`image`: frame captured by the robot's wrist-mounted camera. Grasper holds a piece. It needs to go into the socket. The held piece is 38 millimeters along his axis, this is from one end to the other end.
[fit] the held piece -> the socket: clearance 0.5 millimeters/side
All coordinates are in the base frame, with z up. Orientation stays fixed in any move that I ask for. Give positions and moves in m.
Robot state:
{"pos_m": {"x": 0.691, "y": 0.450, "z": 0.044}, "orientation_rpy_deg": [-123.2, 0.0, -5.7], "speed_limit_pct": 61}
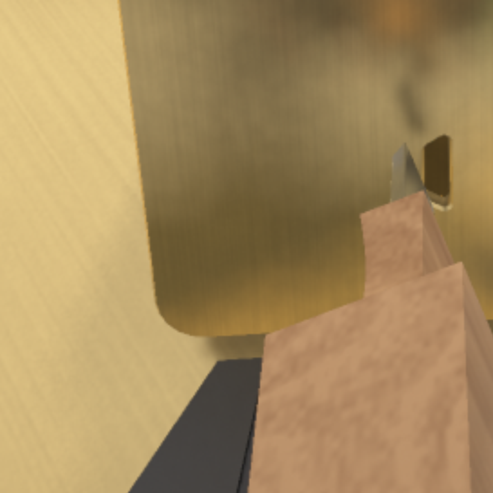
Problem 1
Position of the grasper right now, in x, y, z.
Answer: {"x": 0.691, "y": 0.450, "z": 0.044}
